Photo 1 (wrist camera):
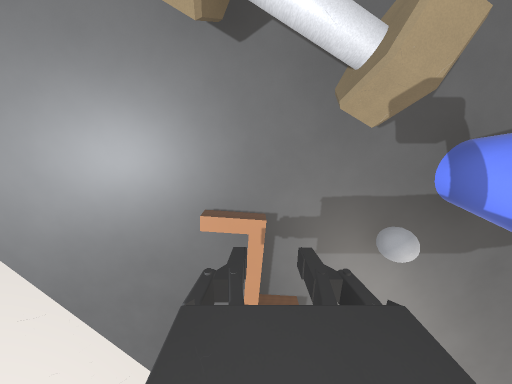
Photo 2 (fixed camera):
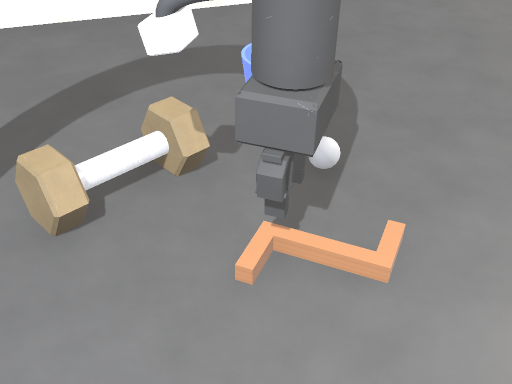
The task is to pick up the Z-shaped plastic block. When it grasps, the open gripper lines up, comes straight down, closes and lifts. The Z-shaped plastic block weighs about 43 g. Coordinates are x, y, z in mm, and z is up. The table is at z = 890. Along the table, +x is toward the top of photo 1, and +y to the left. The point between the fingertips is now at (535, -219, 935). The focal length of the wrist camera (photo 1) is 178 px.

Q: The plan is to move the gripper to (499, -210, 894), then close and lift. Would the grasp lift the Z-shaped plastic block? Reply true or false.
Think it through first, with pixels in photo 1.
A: Open fingertips: (240, 262) and (278, 263)
Their height above the table: 4 mm
Way in: clear.
The fingers overlap it by 12 mm from their tips.
Width at the pads: 15 mm
Once gripped, the pads press on it head-on.
Weight: about 43 g
Center of mass: (253, 267), 2 mm horizontally from the middle of where it's gripped
The pads can hold that.
Answer: true
